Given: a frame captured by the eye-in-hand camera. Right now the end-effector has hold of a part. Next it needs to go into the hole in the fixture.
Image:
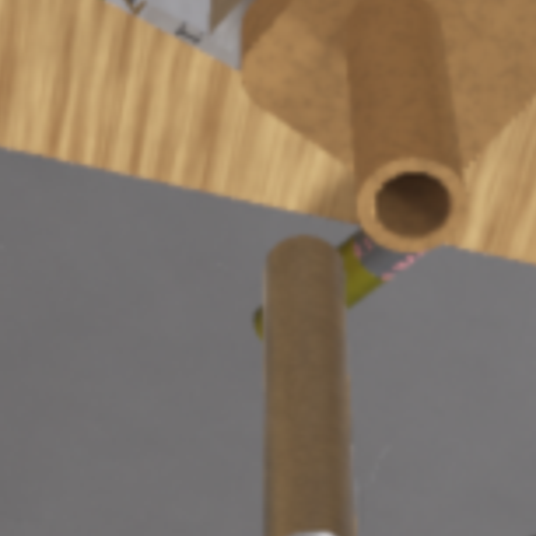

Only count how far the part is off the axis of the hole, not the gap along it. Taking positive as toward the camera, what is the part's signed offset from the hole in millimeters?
+4.5 mm
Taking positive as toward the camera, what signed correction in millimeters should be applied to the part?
-4.5 mm
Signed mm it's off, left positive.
9.5 mm
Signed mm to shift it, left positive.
-9.5 mm
